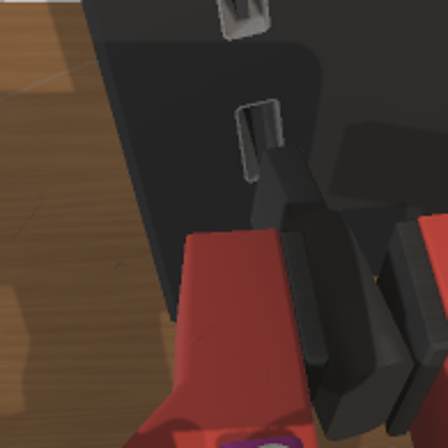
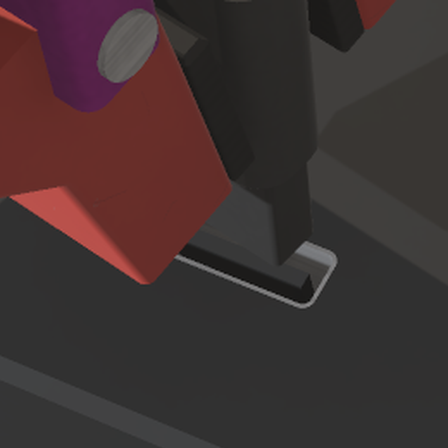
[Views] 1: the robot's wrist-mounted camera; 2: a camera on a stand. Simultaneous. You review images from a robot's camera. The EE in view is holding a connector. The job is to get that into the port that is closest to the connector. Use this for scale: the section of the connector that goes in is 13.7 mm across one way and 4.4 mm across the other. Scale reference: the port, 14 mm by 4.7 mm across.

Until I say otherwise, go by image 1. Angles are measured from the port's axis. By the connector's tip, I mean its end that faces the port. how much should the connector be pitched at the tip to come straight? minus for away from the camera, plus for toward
-2°
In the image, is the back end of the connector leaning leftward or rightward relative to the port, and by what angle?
Rightward, 6°
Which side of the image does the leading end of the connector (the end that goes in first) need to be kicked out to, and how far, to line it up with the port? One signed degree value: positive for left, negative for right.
-6°
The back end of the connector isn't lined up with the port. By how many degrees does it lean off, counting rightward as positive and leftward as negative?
+6°
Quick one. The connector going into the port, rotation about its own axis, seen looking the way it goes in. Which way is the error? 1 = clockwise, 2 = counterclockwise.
1
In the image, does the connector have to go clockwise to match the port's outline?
No.
